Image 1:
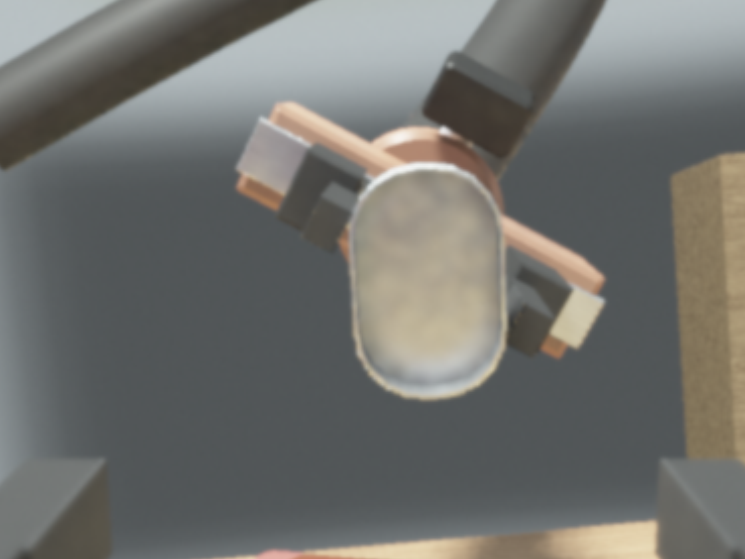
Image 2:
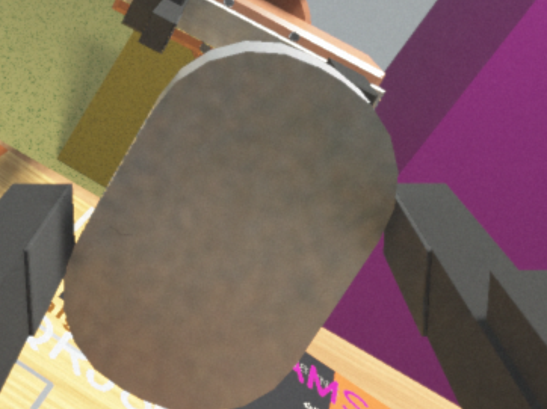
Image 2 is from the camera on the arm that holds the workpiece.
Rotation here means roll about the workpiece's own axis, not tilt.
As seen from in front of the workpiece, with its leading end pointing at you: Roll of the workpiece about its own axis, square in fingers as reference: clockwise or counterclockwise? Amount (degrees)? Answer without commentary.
30.7° counterclockwise
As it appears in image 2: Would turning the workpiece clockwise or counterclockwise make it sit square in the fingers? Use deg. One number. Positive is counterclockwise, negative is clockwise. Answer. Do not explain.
30.7
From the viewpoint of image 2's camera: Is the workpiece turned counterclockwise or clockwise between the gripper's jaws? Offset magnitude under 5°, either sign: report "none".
Clockwise
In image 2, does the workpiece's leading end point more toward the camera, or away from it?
Away
